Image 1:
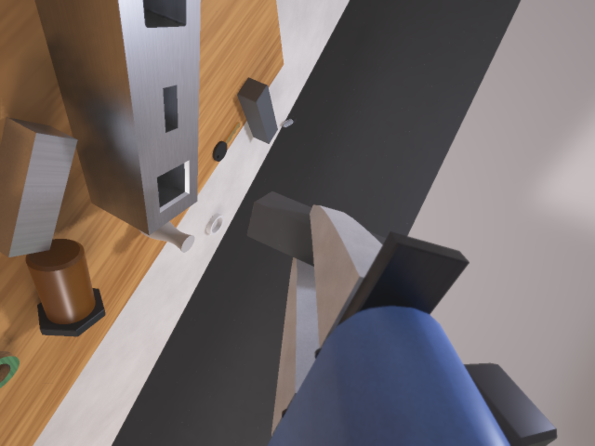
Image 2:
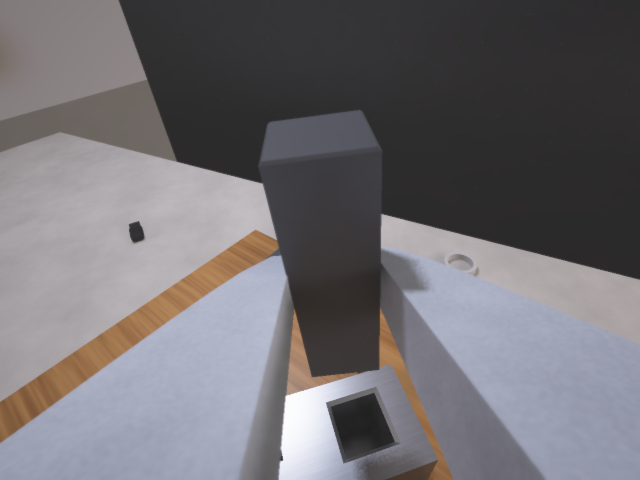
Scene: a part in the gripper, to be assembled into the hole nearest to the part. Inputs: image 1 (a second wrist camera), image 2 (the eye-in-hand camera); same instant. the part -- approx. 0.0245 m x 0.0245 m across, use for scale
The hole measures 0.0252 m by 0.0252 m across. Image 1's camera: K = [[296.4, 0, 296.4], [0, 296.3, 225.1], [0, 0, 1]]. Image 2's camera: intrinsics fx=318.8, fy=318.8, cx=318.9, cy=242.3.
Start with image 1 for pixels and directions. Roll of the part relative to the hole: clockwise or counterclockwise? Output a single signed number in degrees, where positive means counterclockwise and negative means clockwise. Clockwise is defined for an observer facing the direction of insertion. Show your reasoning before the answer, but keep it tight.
Across its tip, its midline runs from [255, 227] to [262, 196]
Matched to the hole, that would run from [257, 225] to [260, 198]
So it's rolled about 13° clockwise
Answer: -13

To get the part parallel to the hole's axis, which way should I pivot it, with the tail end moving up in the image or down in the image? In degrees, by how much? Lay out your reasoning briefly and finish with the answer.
Tip at [259, 212]
30 mm back along its center line: [300, 230]
If it were straight, that would be at [299, 233]
The difference has a component of 2.4 px up in the image
At about 1.58 px/mm, that's 2.4 / 1.58 = 1.5 mm
Its tail end leans asin(1.5 / 30) = 3° that way, so its tip points down in the image
Answer: 3° down

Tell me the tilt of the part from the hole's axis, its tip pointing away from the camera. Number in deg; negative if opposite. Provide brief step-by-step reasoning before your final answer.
If it were straight, the part would be seen about 72° from end-on
It's seen about 70° from end-on
Its tail end leans 72 - 70 = 2° toward the camera, so its tip points away from the camera
Answer: 2
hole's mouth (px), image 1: [174, 186]
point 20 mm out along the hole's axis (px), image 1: [198, 198]
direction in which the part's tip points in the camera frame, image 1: [-0.90, -0.39, 0.21]
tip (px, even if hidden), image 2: [341, 344]
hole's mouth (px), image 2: [361, 421]
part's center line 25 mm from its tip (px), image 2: [337, 304]
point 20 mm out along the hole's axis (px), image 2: [362, 404]
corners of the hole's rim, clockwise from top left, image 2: [330, 405], [374, 390], [395, 440], [346, 457]
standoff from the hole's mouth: 62.8 mm
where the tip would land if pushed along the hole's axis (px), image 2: [343, 413]
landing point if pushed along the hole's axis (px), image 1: [180, 173]

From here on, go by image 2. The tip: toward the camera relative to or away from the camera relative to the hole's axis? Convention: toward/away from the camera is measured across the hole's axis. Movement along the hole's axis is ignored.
away

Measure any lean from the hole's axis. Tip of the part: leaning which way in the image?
Right

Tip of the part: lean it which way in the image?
Left

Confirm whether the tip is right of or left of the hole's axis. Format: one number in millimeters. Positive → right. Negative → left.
-9.4

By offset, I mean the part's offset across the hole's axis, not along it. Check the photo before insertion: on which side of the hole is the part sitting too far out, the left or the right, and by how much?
The left, 9.4 mm
